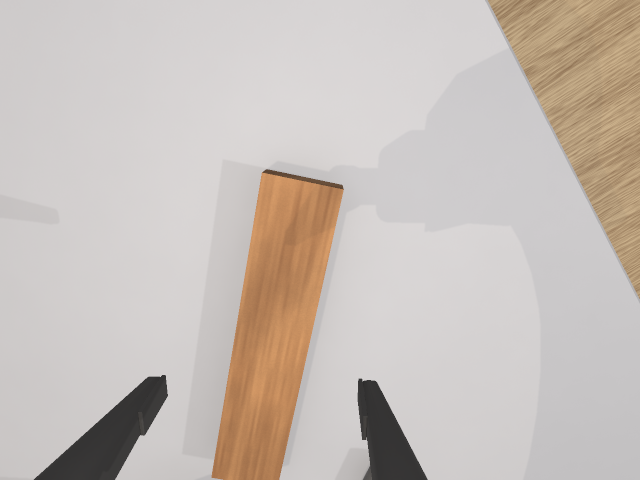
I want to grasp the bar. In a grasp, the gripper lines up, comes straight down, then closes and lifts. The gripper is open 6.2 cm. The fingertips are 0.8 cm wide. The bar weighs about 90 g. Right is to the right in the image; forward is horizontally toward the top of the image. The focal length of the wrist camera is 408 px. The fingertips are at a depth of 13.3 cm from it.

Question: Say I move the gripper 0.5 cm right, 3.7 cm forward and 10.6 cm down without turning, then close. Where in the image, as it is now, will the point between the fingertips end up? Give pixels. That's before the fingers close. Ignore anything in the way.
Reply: [297, 210]

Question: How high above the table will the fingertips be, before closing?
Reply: 0.8 cm

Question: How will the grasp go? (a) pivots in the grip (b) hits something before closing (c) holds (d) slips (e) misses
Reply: c
